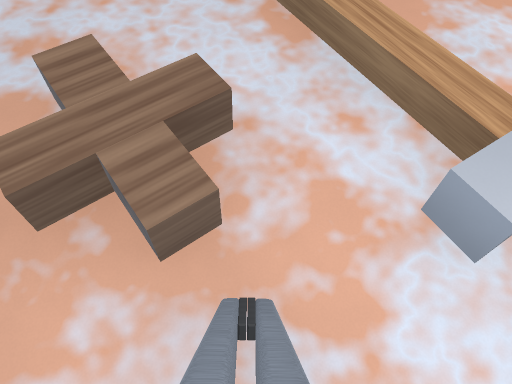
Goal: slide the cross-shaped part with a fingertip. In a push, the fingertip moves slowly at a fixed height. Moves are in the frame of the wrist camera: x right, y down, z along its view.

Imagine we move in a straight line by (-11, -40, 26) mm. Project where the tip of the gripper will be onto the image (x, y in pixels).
(219, 181)

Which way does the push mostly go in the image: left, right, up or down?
up

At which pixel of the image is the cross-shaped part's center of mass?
(122, 136)

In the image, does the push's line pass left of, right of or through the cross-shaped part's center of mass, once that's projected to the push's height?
Right of it

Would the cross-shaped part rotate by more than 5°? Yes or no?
Yes
